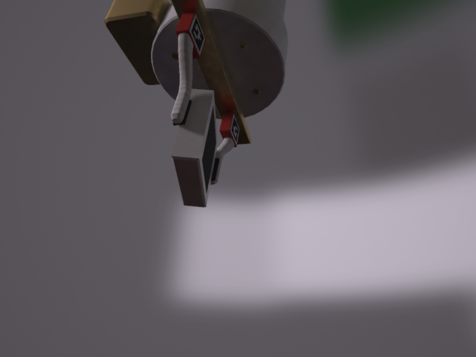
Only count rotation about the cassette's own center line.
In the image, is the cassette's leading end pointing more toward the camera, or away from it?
Toward
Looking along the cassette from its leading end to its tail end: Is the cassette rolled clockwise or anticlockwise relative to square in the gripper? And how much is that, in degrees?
Clockwise, 15 degrees
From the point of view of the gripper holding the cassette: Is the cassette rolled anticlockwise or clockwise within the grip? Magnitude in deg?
Anticlockwise, 15 degrees
